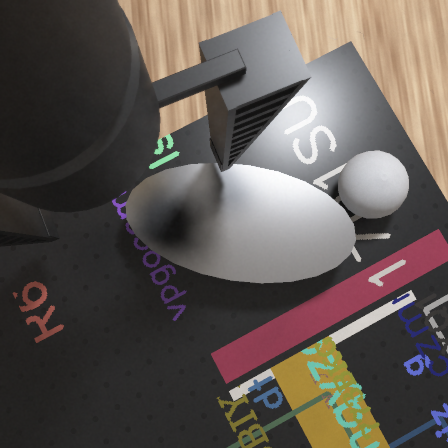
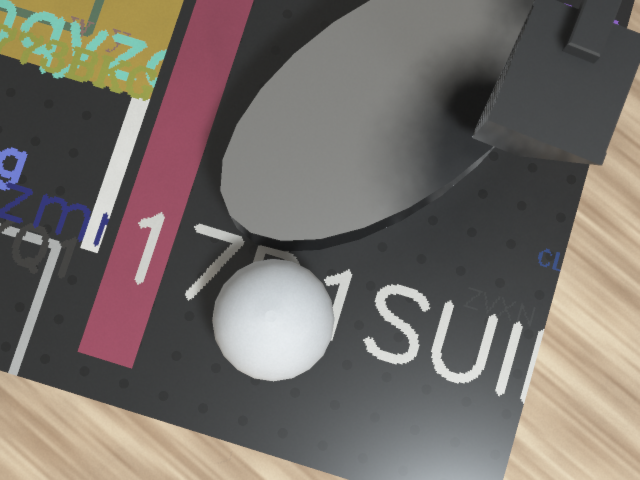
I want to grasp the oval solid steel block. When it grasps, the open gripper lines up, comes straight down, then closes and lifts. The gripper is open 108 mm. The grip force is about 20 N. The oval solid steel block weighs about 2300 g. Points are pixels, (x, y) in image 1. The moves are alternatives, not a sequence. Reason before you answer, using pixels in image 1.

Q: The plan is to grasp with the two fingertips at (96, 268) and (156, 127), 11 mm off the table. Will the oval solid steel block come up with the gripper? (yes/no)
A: Way in: clear.
The fingers overlap it by 22 mm from their tips.
They meet a corner or a slope.
That's too steep for friction to hold.
Answer: no

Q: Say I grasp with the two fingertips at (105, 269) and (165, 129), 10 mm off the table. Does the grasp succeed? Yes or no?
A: Way in: clear.
The fingers overlap it by 24 mm from their tips.
They meet a corner or a slope.
That's too steep for friction to hold.
Answer: No
